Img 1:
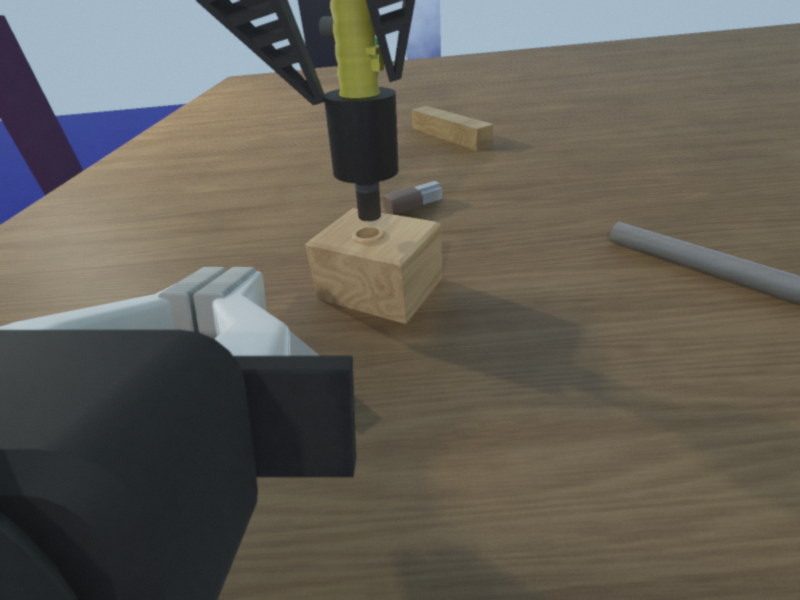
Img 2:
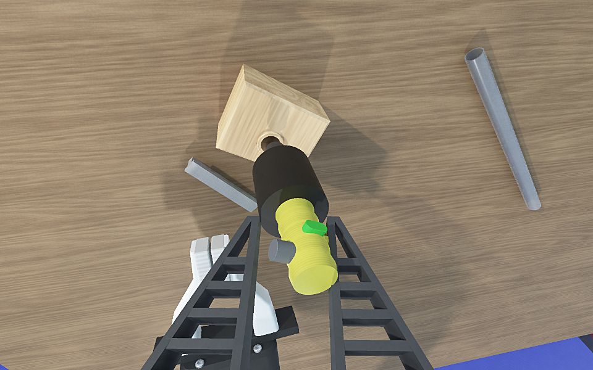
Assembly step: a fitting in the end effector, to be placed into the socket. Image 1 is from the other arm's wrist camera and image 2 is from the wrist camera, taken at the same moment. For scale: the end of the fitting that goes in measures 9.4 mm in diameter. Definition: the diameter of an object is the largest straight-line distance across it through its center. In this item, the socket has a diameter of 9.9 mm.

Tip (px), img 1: (369, 216)
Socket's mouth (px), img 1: (367, 232)
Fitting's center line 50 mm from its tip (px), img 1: (358, 81)
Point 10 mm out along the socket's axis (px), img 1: (364, 210)
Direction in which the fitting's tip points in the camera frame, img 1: [0.03, 0.81, 0.58]
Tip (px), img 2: (275, 149)
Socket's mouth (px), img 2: (270, 144)
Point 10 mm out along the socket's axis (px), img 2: (272, 155)
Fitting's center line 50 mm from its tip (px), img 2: (297, 220)
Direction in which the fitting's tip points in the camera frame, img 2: [-0.22, -0.58, 0.78]
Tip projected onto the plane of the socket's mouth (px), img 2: (273, 143)
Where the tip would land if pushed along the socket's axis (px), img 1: (371, 231)

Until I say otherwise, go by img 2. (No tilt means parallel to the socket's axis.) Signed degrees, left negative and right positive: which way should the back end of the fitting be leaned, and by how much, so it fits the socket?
-3°

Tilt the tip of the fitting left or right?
Right

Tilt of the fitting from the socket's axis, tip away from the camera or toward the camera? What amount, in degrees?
0°

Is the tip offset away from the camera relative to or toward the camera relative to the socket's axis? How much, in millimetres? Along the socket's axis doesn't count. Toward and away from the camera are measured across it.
Toward, 1 mm

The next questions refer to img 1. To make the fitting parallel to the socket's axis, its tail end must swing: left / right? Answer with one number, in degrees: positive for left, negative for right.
3
